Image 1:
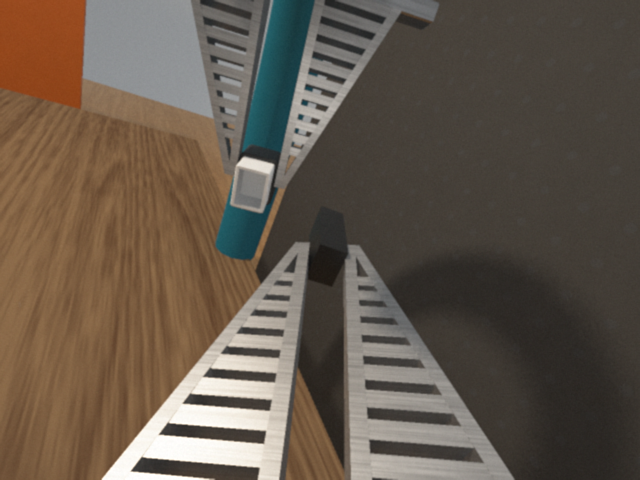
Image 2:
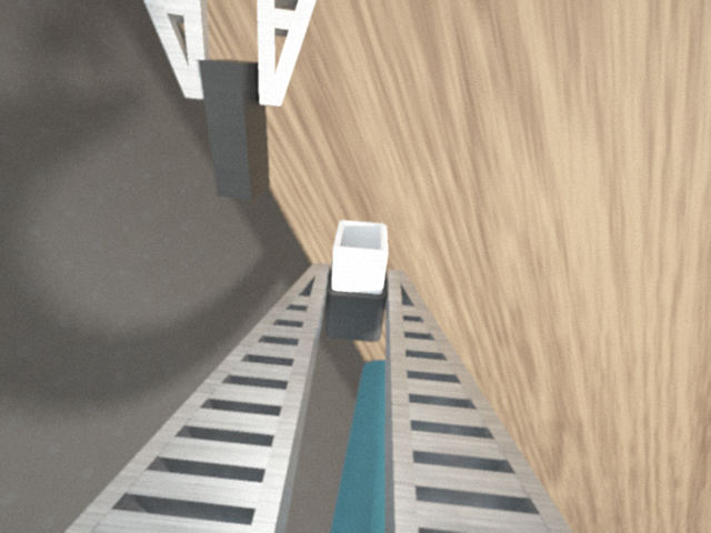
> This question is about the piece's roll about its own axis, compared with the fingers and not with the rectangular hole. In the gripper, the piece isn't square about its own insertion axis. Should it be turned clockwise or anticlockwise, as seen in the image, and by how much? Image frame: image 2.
anticlockwise, 19°
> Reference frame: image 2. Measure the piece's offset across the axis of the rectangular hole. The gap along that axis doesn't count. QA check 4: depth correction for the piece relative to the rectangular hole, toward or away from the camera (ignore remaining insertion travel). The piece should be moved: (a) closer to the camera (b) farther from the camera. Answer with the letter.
a
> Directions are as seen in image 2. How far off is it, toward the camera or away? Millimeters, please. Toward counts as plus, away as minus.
-7.6 mm
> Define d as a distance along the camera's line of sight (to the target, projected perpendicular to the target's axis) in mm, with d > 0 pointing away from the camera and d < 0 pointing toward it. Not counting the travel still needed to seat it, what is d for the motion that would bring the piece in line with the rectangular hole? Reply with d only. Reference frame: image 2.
-7.6
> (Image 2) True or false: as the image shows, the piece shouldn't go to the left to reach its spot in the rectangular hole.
True
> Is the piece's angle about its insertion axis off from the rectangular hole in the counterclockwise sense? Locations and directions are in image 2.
No.
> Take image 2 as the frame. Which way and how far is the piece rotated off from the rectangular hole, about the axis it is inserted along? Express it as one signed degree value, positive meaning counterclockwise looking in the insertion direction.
-5°
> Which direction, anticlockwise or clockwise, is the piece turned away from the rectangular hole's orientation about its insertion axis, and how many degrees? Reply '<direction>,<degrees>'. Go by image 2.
clockwise,5
